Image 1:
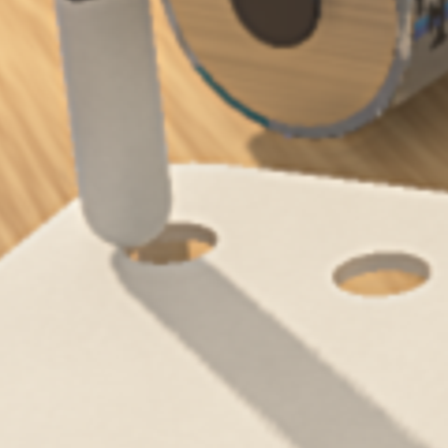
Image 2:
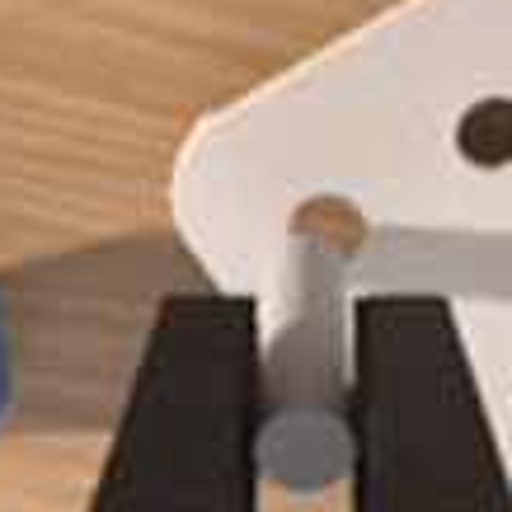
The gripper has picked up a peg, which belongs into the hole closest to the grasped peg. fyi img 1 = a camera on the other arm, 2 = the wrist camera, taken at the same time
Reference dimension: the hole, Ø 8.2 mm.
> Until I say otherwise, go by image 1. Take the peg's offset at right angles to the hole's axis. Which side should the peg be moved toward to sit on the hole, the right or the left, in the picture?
right

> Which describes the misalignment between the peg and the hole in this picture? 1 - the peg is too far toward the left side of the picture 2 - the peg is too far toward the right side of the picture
1

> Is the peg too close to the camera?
No.

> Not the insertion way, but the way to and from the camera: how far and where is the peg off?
1 mm too far from the camera
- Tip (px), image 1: (131, 242)
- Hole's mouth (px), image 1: (170, 243)
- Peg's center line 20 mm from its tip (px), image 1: (104, 24)
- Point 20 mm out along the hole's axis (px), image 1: (145, 25)
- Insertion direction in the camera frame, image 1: [0.11, 0.92, 0.37]
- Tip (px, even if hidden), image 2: (306, 253)
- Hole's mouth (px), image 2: (327, 229)
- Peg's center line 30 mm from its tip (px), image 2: (305, 404)
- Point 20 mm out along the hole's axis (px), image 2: (329, 320)
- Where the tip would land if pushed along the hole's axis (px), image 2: (306, 252)
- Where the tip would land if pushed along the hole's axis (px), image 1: (131, 243)
